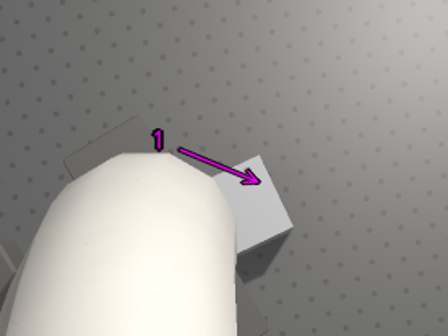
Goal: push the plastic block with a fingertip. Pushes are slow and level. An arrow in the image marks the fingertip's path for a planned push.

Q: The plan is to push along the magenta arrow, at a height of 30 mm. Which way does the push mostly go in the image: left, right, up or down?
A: right

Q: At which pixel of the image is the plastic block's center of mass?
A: [247, 208]

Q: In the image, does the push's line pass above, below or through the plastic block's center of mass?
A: Above it

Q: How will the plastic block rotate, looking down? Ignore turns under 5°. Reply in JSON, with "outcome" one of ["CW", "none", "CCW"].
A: {"outcome": "CW"}
